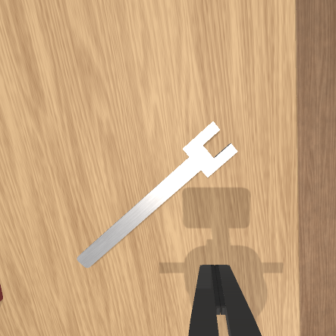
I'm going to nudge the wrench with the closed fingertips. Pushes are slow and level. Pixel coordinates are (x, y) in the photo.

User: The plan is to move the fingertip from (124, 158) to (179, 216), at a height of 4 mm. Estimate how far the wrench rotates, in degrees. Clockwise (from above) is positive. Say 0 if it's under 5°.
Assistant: 23
